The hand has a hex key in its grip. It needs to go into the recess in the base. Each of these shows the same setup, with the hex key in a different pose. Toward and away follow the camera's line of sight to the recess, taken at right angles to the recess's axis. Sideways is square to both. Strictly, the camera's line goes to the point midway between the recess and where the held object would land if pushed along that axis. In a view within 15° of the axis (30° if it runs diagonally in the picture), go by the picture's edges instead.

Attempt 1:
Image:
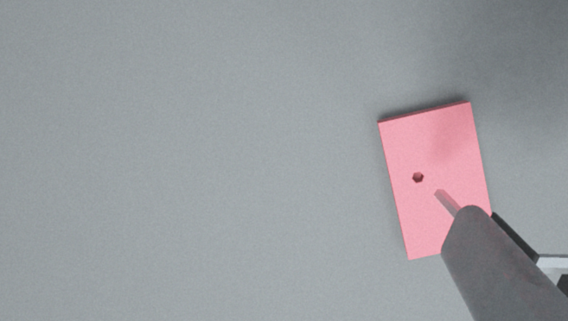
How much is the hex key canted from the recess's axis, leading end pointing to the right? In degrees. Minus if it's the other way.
-3
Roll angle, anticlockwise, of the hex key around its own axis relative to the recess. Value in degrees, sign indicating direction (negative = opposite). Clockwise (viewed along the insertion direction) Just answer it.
-16
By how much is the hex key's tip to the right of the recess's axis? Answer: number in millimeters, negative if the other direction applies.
3.7
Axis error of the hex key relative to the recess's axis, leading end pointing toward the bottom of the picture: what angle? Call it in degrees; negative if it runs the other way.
1
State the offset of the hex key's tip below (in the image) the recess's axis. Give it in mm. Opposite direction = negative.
-0.4
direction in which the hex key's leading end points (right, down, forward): [-0.05, -0.16, 0.99]

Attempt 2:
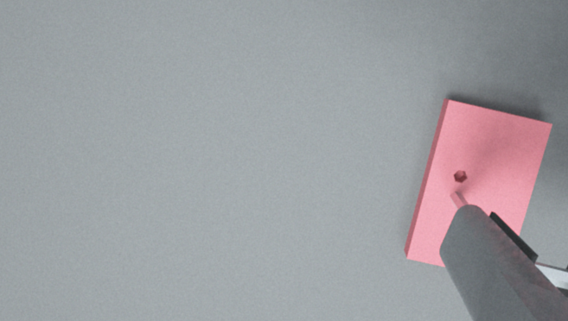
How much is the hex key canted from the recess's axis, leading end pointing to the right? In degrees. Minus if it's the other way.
3
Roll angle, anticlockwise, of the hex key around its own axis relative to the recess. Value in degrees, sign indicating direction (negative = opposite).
0
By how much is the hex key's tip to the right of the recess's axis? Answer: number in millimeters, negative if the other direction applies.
-1.5
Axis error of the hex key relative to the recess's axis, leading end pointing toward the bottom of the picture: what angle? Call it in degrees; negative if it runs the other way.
1
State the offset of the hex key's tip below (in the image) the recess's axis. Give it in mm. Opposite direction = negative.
7.8
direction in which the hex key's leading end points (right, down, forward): [0.06, -0.15, 0.99]

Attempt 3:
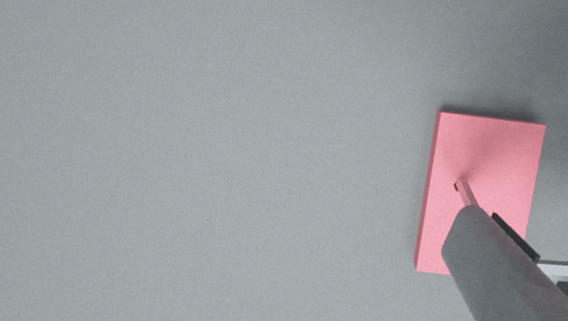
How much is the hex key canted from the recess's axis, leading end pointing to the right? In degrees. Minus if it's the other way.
5
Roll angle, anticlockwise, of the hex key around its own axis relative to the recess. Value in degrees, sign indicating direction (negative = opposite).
5
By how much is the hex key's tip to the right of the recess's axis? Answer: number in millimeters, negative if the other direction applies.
0.0
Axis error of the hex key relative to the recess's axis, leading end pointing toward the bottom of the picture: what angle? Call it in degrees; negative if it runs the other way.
-5
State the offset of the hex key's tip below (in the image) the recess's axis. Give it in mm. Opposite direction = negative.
-1.2
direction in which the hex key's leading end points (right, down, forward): [0.09, -0.24, 0.97]

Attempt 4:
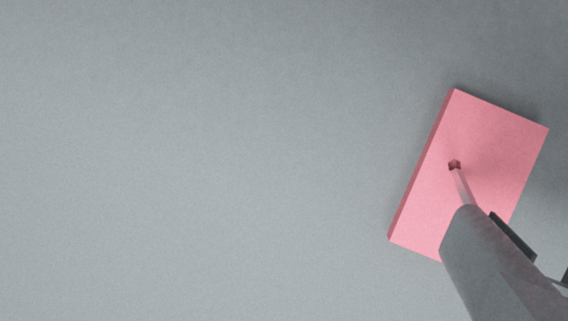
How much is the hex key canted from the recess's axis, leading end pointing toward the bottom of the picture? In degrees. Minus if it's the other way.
-15
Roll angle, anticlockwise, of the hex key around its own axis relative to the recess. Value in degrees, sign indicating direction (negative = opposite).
1
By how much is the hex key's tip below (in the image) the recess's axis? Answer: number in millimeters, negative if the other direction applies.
2.4
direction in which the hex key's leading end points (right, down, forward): [0.06, -0.31, 0.95]

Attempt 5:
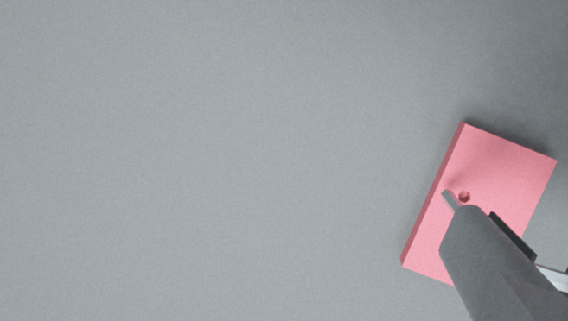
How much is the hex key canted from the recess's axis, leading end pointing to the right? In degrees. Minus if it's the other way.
0
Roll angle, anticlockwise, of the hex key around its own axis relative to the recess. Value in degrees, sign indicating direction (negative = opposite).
4
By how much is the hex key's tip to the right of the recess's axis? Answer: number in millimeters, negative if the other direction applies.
-9.0
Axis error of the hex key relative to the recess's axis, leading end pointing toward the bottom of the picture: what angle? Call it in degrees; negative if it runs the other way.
0
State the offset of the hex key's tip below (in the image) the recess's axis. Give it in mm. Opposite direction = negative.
-3.3
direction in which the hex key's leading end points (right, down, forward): [0.00, -0.16, 0.99]

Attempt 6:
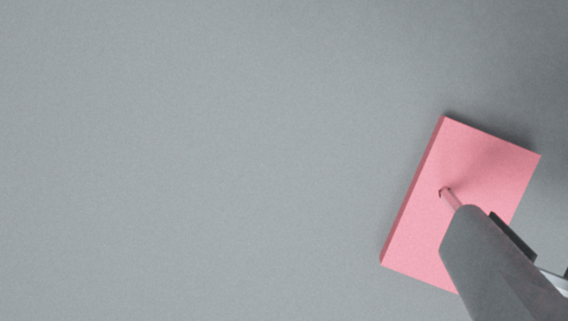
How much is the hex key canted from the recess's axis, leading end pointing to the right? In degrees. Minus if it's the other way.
0
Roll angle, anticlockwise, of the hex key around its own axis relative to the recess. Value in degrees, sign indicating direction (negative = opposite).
0
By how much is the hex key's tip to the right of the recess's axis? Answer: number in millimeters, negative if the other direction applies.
0.0
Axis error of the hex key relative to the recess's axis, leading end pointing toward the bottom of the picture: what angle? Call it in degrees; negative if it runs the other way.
0
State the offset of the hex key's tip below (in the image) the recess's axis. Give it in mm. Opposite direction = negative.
0.0
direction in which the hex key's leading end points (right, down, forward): [0.00, -0.16, 0.99]

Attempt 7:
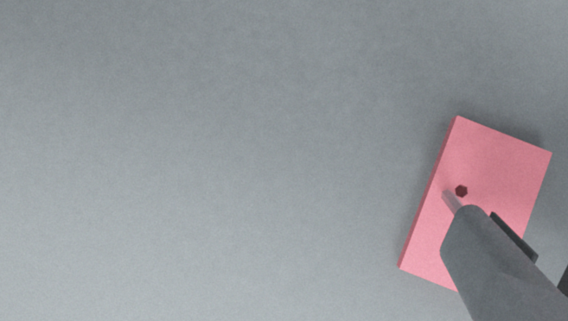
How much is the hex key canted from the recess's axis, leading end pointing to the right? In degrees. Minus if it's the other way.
1
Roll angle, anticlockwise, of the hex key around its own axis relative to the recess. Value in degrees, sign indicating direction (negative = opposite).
-13
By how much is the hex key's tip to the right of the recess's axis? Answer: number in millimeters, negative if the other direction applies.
-6.1
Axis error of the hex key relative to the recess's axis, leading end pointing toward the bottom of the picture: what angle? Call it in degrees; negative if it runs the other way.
-14
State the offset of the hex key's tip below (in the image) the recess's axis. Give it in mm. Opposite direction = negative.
1.5
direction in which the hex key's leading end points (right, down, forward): [0.00, -0.16, 0.99]
